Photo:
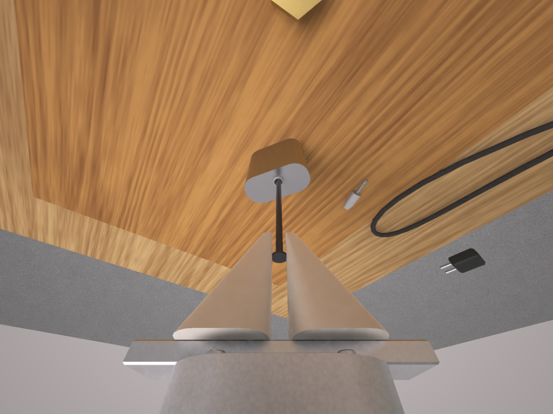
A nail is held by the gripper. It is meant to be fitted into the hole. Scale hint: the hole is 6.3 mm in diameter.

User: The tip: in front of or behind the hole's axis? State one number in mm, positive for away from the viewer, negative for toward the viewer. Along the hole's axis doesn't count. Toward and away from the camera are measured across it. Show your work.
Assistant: Tip at [278, 179], hole at [278, 182]
Gap along the axis ≈ 0.2 mm
Pushed straight in, it lands at [278, 179]
Its miss has a component of 3.2 px toward the viewer
Scale that way ≈ 1.12 px/mm
Offset = 3.2 / 1.12 = 2.9 mm
Answer: -2.9
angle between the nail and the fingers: 1°
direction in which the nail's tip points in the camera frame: [0.00, -0.63, 0.78]
